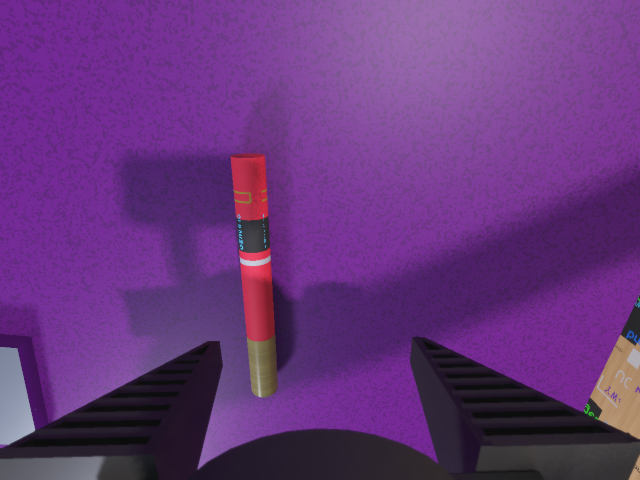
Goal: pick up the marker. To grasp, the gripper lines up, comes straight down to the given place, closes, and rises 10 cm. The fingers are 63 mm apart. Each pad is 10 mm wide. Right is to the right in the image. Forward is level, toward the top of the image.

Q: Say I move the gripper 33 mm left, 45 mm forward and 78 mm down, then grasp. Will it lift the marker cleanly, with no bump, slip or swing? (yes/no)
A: yes

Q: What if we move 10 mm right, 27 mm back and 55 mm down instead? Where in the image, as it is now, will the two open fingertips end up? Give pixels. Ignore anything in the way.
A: (273, 324) and (398, 322)

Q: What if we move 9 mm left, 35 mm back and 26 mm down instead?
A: (222, 380) and (367, 377)
